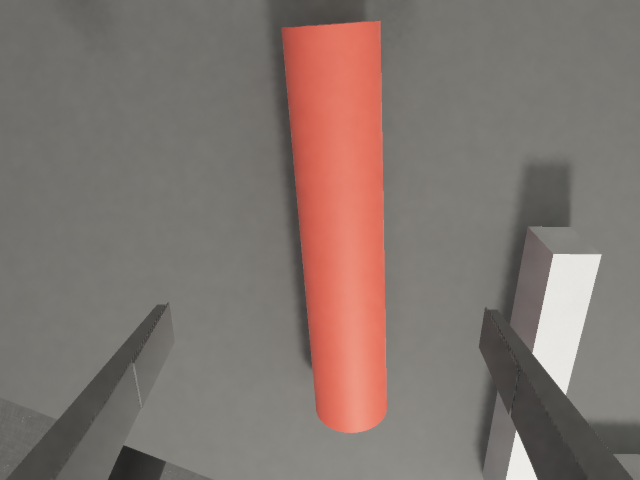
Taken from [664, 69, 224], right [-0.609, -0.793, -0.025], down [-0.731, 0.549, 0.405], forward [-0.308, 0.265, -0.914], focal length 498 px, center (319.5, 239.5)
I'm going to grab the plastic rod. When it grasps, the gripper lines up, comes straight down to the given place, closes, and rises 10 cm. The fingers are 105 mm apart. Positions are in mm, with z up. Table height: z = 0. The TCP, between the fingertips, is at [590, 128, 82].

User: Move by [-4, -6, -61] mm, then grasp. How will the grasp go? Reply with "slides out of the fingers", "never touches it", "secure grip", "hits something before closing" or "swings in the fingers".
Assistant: secure grip

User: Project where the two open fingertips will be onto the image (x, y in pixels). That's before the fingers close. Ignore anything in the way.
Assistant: [228, 246] and [462, 249]

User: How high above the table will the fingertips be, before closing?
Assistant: 21 mm

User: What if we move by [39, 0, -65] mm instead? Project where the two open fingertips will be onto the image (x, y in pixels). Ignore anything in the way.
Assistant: [153, 178] and [394, 180]

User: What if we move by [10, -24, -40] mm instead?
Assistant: [228, 218] and [495, 221]
